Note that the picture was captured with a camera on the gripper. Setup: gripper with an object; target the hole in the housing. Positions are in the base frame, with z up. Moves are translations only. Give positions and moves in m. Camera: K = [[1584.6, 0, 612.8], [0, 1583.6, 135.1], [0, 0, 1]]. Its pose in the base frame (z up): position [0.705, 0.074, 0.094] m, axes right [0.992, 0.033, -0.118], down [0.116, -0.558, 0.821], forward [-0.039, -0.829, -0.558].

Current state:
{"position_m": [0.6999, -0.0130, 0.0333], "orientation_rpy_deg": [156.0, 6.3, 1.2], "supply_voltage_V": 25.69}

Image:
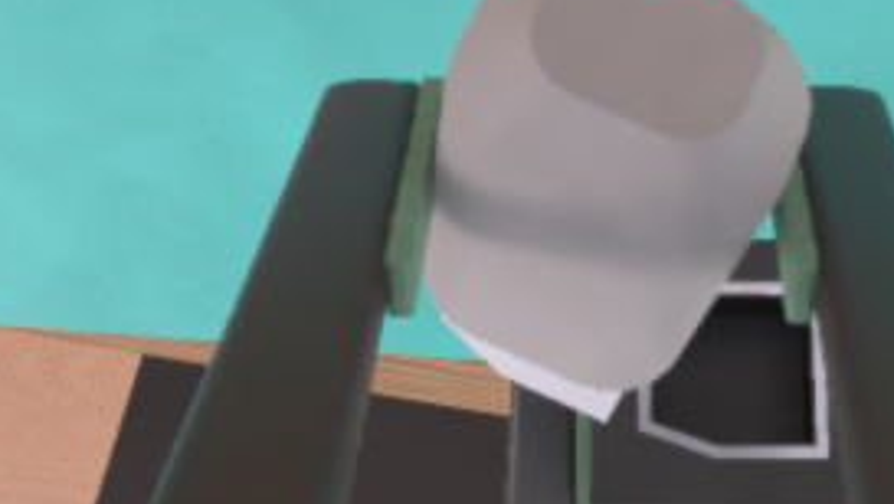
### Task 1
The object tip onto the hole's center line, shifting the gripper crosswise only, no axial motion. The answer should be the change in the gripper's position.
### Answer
[0.0155, 0.0004, -0.0015]
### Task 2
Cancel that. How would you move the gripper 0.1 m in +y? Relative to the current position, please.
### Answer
[0.0000, 0.1000, 0.0000]
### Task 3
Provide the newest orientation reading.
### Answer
[156.0, 6.3, 1.2]
